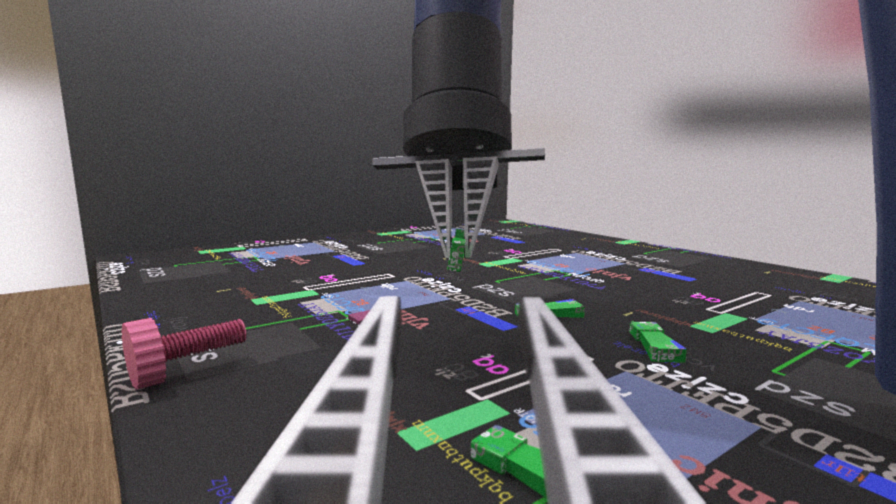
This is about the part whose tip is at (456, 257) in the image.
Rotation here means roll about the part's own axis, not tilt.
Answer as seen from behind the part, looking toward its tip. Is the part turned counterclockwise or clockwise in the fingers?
counterclockwise
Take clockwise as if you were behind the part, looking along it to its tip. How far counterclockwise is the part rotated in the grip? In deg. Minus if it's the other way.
12
